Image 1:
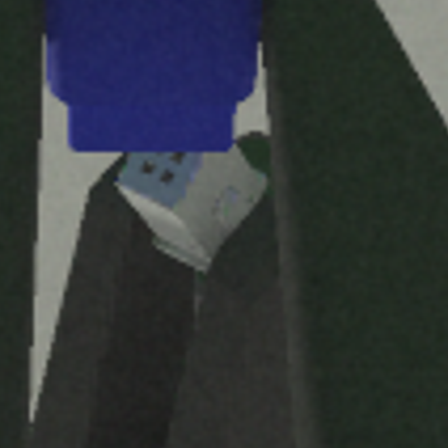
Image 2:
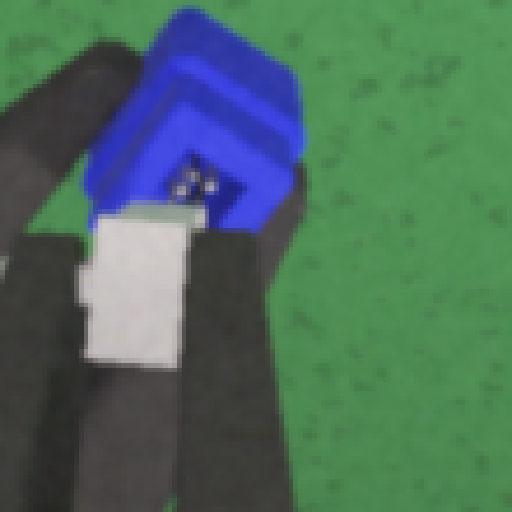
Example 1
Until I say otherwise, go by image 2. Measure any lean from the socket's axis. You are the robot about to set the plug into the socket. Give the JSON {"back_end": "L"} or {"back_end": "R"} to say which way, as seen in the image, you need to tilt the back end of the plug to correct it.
{"back_end": "R"}

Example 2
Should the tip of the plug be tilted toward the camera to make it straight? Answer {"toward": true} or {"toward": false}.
{"toward": true}

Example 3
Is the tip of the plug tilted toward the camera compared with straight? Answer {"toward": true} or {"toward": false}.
{"toward": false}

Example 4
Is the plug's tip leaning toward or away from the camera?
It's leaning away from the camera.

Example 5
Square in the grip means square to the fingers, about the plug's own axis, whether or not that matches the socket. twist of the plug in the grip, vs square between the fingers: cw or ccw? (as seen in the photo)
cw

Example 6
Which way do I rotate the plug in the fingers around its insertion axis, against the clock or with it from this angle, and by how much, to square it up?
Against the clock, 6°

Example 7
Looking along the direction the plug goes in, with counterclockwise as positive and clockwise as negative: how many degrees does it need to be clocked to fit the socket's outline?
-32°

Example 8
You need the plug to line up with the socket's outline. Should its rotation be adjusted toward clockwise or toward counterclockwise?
It should be adjusted toward clockwise.

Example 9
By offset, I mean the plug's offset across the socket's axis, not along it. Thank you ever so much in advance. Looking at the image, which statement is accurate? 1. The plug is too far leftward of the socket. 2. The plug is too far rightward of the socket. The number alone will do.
1

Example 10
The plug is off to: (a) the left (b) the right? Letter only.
a
